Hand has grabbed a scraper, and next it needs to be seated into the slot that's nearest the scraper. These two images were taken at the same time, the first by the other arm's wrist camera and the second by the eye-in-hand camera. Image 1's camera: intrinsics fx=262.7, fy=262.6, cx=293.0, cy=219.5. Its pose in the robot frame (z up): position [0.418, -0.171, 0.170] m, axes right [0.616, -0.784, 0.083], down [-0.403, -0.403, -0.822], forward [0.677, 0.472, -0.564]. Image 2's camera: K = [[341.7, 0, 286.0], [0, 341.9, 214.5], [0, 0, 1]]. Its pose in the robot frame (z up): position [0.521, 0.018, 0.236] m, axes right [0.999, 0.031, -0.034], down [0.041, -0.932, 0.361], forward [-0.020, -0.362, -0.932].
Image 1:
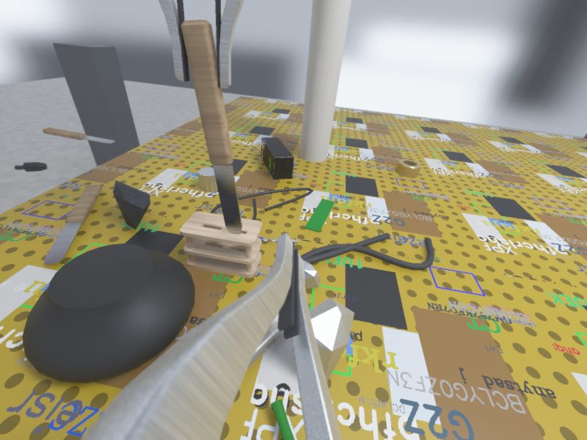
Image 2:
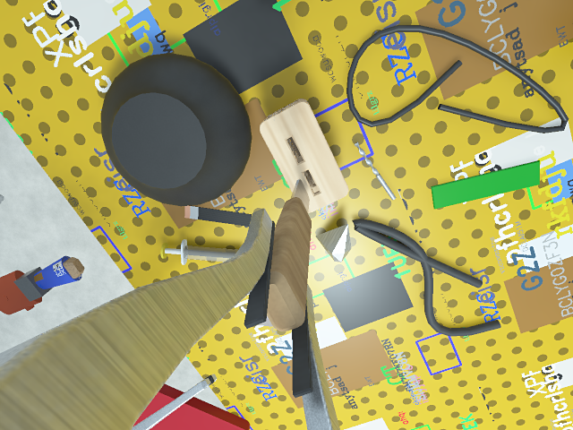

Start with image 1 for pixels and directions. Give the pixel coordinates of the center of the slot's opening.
(237, 230)
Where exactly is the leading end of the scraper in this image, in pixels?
(235, 233)
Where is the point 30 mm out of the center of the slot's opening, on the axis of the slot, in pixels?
(235, 198)
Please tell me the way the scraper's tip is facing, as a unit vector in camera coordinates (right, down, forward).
[0.03, 0.83, 0.56]
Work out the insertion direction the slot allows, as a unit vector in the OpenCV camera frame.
[-0.08, 0.82, 0.56]
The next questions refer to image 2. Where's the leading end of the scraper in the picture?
(304, 187)
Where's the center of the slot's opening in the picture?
(311, 182)
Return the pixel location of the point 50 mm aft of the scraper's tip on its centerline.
(299, 208)
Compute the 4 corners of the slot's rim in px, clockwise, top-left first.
(303, 172), (308, 169), (319, 192), (314, 194)
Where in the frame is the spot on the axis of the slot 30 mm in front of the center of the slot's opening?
(313, 198)
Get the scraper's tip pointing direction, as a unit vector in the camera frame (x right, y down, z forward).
[0.09, -0.27, 0.96]
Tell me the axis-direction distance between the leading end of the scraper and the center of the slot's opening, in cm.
0.07 cm
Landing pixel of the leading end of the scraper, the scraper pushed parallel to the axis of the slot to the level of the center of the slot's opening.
(303, 186)
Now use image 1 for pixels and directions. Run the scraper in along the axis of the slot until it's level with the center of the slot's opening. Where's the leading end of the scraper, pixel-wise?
(235, 234)
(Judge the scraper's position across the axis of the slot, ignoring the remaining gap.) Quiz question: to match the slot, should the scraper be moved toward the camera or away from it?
Away from it
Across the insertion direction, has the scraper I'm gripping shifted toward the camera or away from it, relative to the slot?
It has shifted toward the camera.
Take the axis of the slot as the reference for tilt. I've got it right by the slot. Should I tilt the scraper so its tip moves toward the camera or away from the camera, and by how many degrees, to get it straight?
Tip away from the camera, 2°
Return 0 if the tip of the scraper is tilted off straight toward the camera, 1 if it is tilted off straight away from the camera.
0
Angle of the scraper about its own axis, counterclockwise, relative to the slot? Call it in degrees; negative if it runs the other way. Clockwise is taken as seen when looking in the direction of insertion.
-1
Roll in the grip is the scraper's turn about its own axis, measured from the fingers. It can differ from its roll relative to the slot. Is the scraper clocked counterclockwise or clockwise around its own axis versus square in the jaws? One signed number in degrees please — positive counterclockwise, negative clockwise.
0
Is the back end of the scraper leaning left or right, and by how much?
Left, 6°
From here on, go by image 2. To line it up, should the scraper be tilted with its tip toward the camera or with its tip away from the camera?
Tilt it 6° with its tip toward the camera.
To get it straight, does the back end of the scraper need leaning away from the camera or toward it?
Away from the camera
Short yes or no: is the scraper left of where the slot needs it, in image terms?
Yes
